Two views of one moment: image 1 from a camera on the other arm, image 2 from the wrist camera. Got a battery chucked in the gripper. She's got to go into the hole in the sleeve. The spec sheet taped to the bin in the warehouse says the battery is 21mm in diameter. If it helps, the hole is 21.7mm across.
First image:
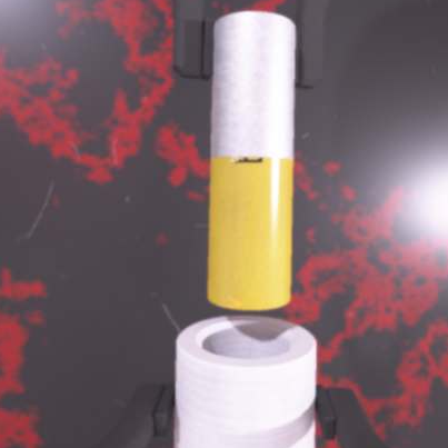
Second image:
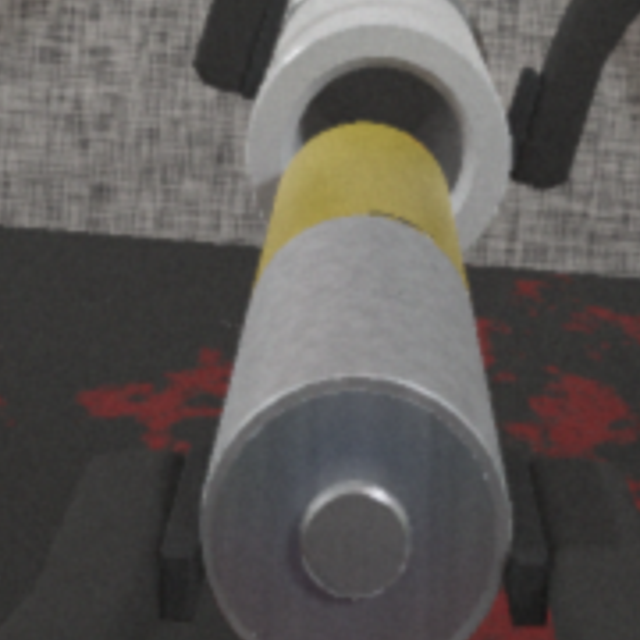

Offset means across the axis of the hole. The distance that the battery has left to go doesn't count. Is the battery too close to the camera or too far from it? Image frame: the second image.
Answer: Too far
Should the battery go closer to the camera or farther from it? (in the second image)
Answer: Closer
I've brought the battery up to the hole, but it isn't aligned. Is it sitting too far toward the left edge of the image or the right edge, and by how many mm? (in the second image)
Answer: The left edge, 1.8 mm
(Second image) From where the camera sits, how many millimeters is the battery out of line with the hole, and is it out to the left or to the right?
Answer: 1.8 mm, to the left
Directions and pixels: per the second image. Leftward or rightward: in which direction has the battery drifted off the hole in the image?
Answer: Leftward
